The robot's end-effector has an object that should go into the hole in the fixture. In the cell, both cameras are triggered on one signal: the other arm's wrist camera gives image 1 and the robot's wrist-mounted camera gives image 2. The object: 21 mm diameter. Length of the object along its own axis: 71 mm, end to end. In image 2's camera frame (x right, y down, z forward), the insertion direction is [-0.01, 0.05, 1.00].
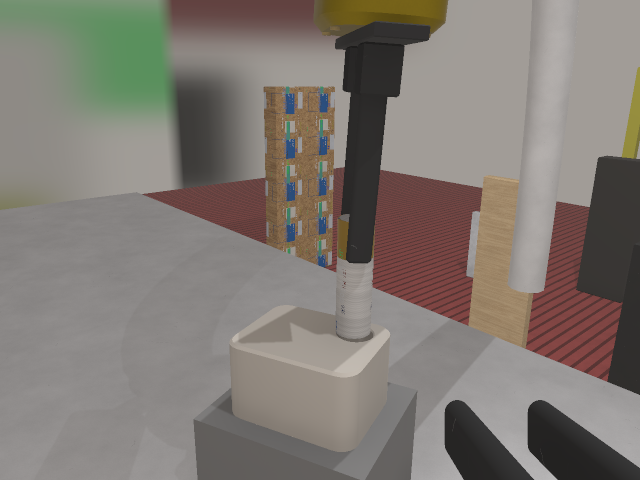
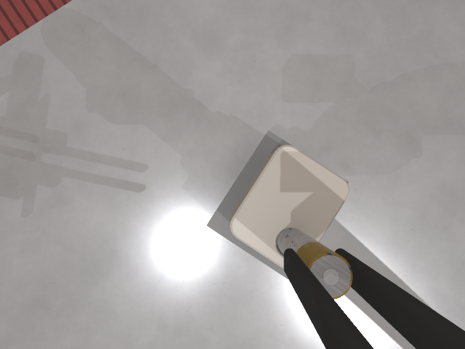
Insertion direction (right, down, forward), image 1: [-0.01, 0.96, 0.29]
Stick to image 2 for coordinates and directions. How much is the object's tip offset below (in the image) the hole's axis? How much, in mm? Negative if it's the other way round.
-1
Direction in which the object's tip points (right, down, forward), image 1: [-0.01, 0.96, 0.30]
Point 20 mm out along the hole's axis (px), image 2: (298, 250)
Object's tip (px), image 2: (291, 241)
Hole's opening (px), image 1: (355, 333)
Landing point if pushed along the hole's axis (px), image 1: (352, 332)
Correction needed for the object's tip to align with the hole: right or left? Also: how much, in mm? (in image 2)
0 mm
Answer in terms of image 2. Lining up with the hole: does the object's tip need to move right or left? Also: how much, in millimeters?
0 mm
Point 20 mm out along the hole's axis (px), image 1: (356, 302)
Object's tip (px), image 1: (352, 331)
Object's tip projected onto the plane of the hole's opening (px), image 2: (291, 241)
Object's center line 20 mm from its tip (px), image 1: (353, 300)
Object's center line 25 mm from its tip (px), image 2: (301, 250)
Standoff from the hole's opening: 1 mm
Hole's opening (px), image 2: (290, 243)
